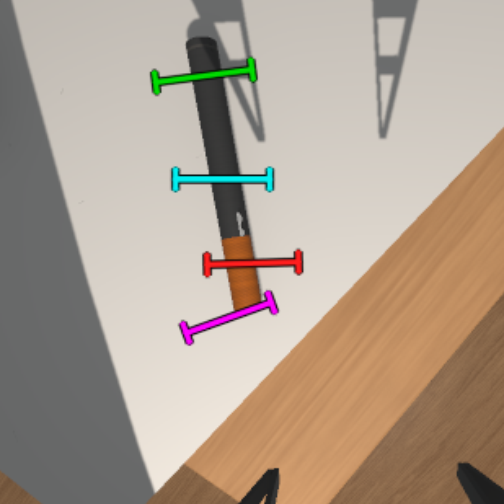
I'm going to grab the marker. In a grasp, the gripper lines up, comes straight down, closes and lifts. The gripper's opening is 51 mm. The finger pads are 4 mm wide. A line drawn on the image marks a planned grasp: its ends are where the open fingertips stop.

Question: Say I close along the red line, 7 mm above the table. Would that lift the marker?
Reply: Yes
